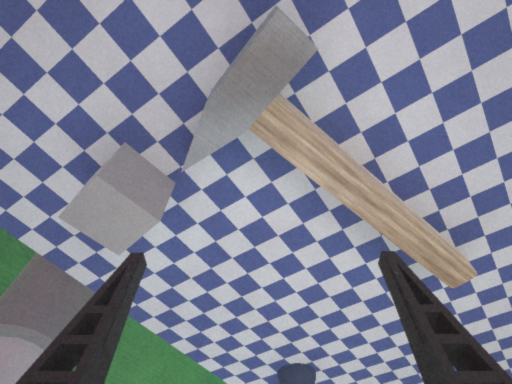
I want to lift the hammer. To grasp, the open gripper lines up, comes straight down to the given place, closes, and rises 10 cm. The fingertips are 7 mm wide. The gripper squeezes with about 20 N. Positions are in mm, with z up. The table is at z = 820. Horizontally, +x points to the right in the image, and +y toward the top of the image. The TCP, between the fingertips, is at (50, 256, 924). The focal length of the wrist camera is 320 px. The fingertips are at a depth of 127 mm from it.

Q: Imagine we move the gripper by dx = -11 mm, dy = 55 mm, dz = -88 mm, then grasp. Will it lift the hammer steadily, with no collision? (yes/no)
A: no

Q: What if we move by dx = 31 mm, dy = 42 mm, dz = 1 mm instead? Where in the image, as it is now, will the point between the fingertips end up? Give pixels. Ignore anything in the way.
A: (359, 168)

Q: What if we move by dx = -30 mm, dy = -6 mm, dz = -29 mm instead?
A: (200, 222)

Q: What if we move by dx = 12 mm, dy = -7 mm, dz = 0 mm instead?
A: (291, 270)

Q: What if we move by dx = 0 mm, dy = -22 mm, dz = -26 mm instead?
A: (260, 250)
